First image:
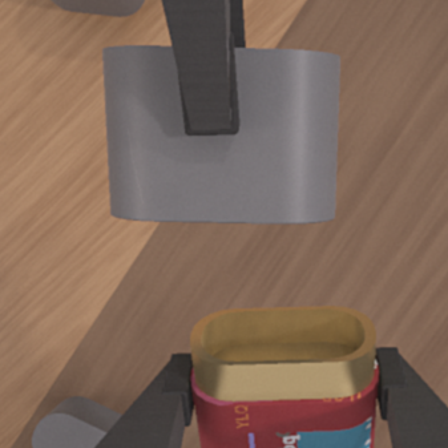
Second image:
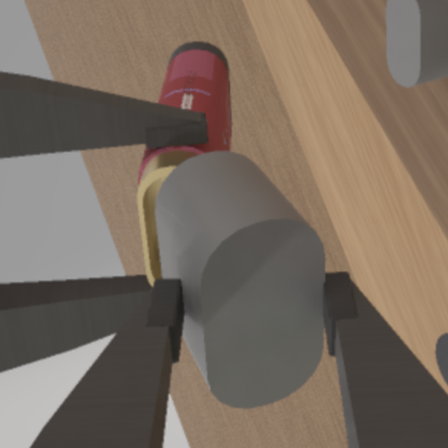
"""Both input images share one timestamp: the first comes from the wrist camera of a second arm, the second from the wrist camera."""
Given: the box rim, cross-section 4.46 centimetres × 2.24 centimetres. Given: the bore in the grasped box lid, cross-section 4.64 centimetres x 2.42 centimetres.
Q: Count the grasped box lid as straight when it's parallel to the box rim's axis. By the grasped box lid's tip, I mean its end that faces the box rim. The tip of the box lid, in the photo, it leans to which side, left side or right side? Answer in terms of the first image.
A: left
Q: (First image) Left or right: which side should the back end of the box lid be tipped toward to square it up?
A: Left
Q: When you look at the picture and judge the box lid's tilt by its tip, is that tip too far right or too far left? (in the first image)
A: The tip is too far left.
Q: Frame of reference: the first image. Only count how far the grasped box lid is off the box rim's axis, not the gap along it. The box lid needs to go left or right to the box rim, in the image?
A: Right
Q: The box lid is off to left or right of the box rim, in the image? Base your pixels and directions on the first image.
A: Left
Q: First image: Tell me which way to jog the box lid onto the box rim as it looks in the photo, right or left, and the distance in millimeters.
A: Right, 12 millimeters
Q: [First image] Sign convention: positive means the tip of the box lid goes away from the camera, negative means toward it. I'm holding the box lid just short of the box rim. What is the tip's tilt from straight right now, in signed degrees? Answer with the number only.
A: -20.7
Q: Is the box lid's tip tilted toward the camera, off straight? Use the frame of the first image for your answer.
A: Yes.
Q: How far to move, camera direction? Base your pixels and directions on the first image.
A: 12 mm toward the camera.
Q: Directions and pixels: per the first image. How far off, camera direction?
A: 12 mm too far from the camera.
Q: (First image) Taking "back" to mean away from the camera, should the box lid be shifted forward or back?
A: forward
